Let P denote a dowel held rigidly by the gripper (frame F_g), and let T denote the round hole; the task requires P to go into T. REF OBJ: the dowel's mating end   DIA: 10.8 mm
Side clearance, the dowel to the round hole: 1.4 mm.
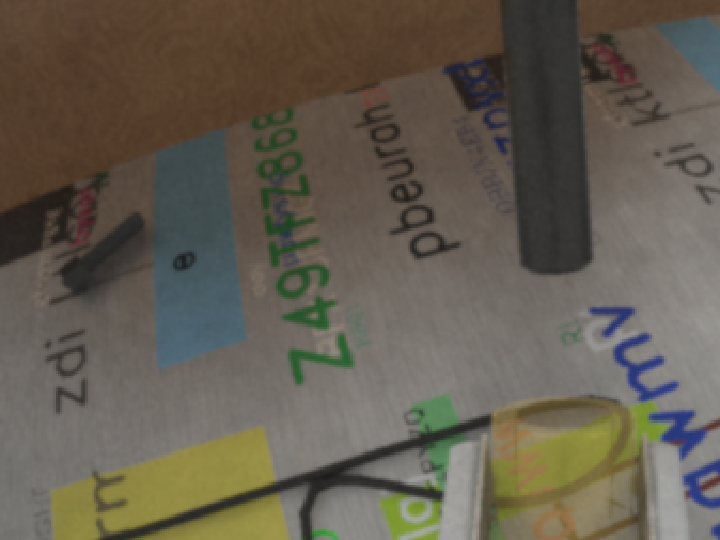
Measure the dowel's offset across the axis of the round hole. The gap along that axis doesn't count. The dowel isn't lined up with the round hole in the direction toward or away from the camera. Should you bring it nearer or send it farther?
Nearer
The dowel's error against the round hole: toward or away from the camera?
Away
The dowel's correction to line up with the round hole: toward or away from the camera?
Toward
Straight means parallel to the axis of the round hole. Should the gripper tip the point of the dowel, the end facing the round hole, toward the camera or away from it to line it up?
Toward the camera
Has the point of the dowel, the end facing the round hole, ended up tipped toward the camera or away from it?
Away from it
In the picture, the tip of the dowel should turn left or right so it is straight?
left
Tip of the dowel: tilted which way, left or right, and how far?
4° to the right
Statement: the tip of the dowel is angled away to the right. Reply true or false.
true
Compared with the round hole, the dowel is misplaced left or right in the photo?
Left
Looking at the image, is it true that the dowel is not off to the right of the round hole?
Yes
